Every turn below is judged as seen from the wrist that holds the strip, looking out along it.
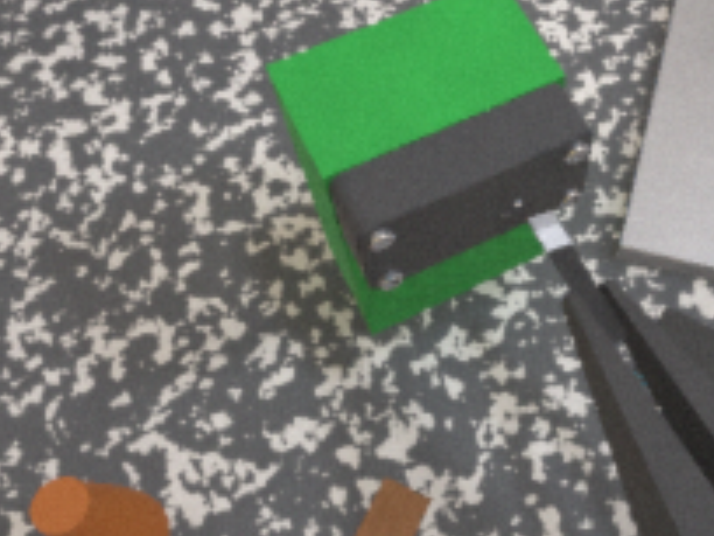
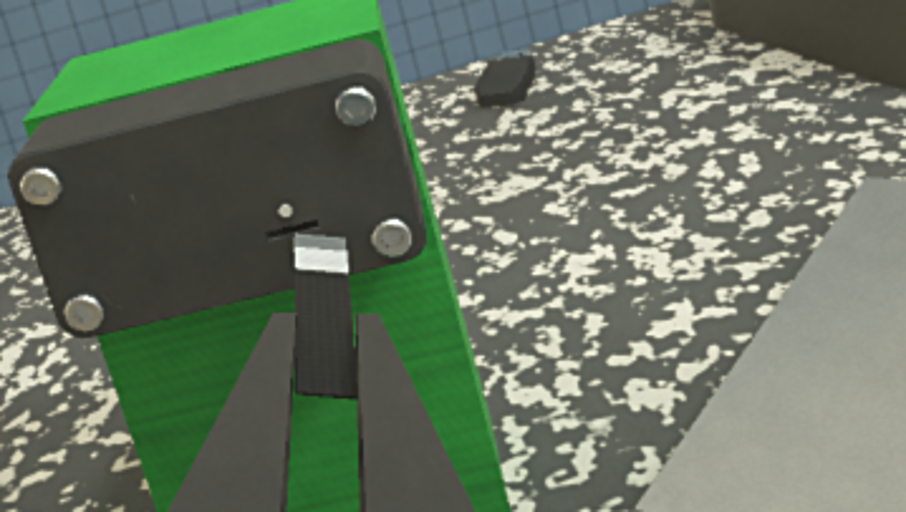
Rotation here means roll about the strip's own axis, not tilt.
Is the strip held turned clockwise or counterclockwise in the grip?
clockwise
